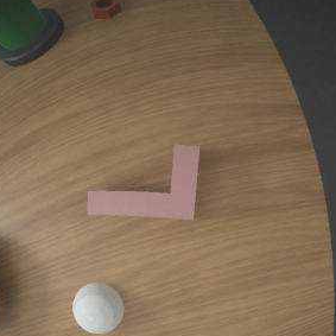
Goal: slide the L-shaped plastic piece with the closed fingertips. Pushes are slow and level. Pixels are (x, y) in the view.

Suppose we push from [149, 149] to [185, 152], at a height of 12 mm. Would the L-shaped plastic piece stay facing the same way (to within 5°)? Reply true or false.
false
